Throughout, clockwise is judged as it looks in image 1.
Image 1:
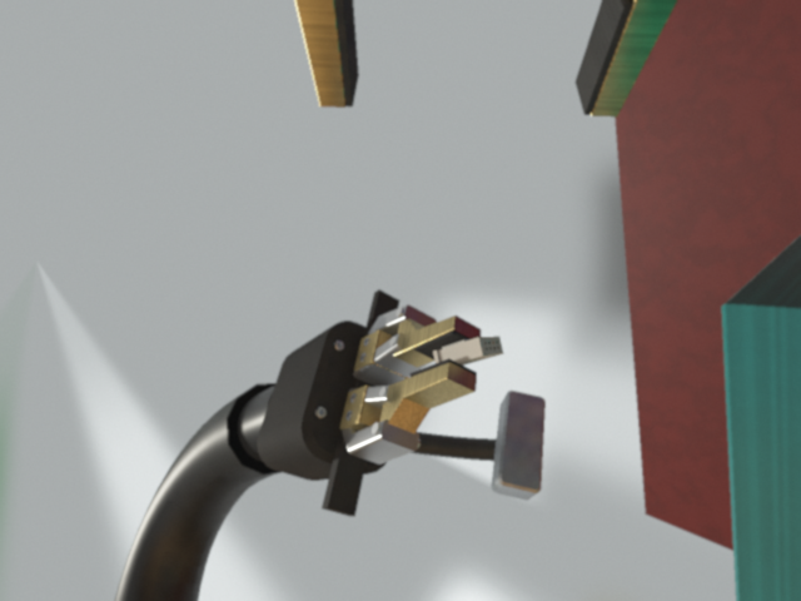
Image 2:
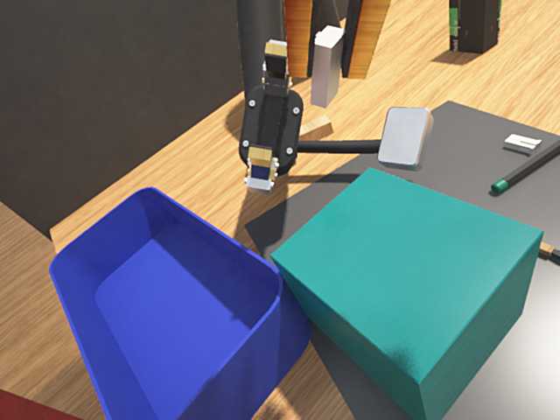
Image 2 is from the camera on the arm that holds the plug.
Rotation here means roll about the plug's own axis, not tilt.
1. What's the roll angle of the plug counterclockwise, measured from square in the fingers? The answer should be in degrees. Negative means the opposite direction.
26
